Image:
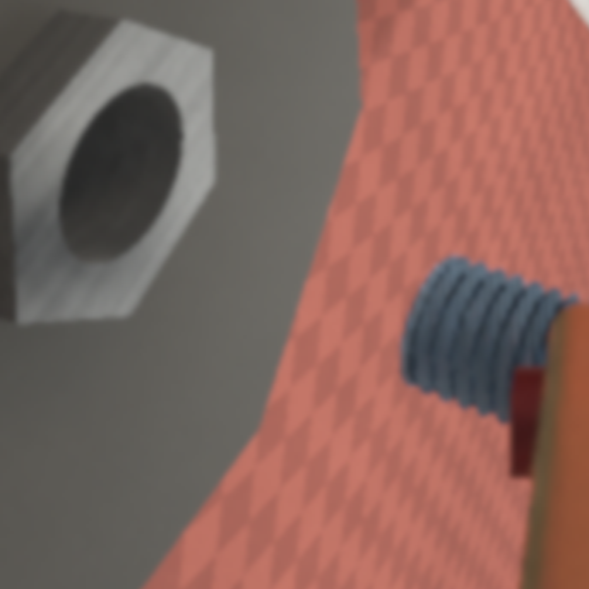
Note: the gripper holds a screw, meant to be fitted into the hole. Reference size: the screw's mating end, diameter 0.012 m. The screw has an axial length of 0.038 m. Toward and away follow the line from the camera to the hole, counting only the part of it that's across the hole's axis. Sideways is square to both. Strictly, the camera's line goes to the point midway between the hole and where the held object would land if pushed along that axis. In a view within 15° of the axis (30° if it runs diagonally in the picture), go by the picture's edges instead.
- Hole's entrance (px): (126, 171)
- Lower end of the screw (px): (431, 318)
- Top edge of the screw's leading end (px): (453, 254)
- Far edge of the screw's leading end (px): (454, 321)
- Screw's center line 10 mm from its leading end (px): (528, 353)
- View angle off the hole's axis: 54°
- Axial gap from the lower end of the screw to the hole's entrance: 16.8 mm
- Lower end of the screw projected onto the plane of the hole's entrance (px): (269, 283)
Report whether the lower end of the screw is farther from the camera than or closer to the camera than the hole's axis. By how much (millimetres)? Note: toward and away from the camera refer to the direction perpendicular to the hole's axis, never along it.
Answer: 27.0 mm farther
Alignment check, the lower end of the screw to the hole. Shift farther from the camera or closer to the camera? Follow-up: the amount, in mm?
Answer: 27.0 mm closer
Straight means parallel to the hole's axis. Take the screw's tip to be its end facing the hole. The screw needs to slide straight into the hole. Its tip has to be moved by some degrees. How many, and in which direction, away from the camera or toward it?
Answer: 3 degrees, toward the camera.
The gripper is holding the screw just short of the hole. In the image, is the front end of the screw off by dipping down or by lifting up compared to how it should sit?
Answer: up
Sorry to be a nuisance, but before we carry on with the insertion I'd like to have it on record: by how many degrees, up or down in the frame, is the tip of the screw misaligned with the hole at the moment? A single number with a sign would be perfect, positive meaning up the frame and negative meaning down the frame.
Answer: +6°
